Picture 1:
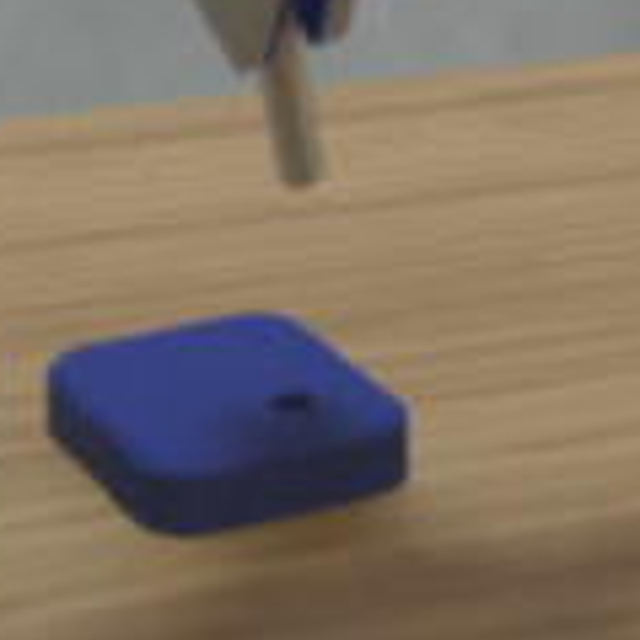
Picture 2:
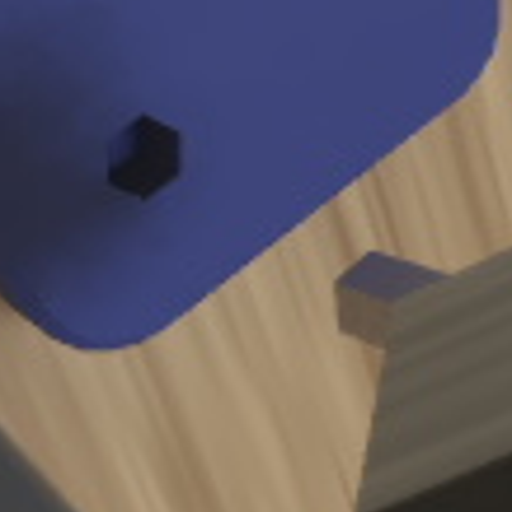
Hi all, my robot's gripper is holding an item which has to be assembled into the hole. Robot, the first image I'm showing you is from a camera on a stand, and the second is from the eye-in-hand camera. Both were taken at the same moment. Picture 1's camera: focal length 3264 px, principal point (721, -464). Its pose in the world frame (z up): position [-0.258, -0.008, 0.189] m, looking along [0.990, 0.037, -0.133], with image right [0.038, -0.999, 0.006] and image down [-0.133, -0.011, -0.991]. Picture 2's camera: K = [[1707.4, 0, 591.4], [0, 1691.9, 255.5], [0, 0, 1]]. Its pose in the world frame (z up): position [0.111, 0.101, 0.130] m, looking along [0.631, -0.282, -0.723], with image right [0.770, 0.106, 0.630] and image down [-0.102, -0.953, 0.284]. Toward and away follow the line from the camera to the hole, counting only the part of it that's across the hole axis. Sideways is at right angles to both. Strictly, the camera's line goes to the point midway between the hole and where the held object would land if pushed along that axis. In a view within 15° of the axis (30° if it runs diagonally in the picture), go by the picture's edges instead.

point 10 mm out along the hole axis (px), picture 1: (290, 332)
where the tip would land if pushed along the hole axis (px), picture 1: (306, 398)
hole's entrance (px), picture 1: (291, 401)
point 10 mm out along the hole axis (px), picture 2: (203, 190)

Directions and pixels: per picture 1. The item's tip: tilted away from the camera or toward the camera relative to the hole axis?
away

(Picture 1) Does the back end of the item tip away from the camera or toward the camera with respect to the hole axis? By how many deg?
5° toward
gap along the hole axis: 31 mm
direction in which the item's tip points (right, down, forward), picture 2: [-0.55, -0.14, 0.82]
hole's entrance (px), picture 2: (144, 157)
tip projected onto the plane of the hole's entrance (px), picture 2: (158, 178)

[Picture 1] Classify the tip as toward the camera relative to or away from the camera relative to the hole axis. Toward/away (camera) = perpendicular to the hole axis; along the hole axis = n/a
away

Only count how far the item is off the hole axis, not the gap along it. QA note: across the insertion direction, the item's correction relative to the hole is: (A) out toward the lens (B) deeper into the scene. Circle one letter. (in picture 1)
A
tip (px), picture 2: (372, 297)

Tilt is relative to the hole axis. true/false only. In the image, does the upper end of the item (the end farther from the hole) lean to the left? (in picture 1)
true
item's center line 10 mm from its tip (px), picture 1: (290, 114)
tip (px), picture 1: (303, 181)

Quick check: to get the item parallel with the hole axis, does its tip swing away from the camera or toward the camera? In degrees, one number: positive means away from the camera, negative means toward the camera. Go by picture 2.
-10

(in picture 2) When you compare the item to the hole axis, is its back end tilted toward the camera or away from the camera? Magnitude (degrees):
10° toward

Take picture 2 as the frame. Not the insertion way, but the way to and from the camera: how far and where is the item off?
2 mm too far from the camera
